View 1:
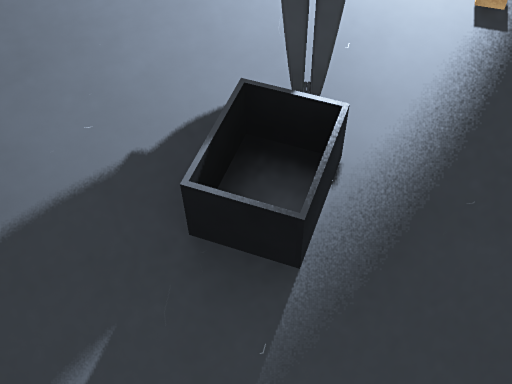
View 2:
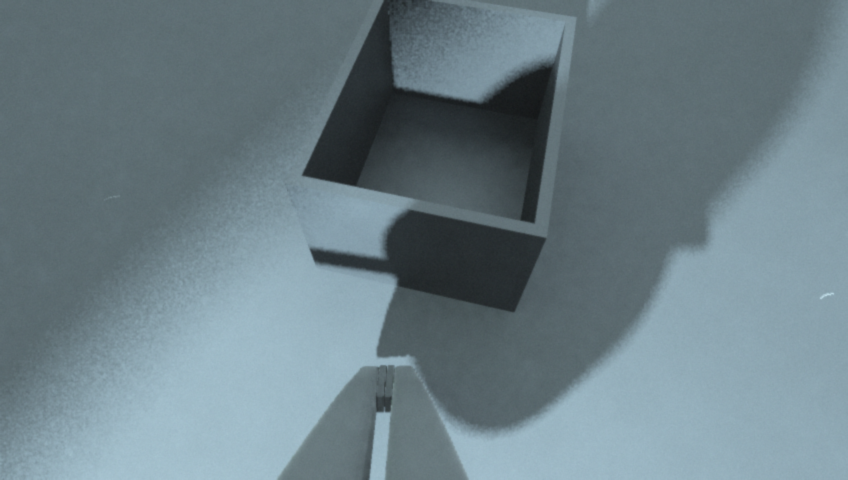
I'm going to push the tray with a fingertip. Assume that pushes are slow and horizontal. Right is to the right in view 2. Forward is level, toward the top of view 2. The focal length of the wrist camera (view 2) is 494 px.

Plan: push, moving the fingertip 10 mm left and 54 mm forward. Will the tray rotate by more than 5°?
Yes
